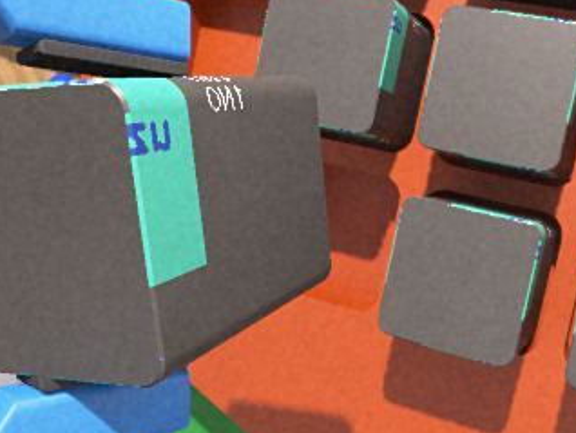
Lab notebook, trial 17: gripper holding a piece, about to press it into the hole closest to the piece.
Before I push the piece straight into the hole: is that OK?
No. Swing the piece's rear end 11.3 degrees up in the image and 3.2 degrees closer to the camera, pivoting on its leading end. Roll it 12.8 degrees clockwise, as seen from its rear end. Shift the piece 11.5 mm down in the image and 20.8 mm farther from the camera. Then guide it straight in.

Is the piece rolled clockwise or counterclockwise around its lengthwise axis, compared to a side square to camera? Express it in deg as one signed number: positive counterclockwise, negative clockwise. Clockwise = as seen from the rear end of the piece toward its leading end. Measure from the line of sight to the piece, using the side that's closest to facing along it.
-12.0

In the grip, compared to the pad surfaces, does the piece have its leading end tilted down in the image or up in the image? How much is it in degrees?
up, 11.4 degrees
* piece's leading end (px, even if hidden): (234, 183)
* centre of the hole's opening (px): (326, 232)
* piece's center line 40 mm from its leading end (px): (56, 230)
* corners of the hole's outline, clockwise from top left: (280, 152), (404, 180), (375, 316), (254, 281)
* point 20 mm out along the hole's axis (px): (297, 234)
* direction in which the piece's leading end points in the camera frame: [0.32, -0.20, 0.93]
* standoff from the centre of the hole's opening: 86.8 mm
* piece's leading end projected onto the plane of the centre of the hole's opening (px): (389, 195)
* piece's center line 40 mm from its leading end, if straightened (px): (65, 169)
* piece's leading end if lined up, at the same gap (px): (138, 244)
